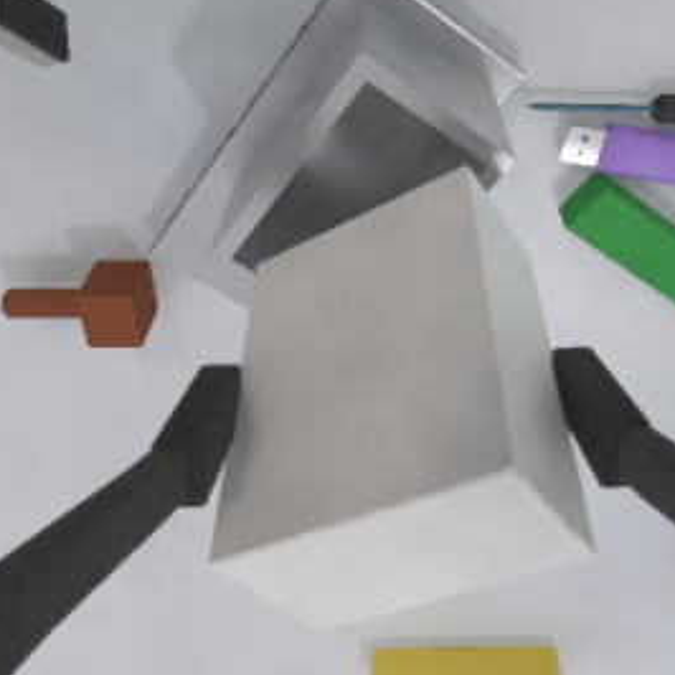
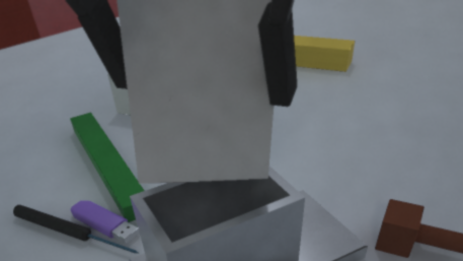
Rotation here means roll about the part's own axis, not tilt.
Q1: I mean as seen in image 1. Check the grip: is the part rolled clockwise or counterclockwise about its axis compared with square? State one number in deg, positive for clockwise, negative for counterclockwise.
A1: -29
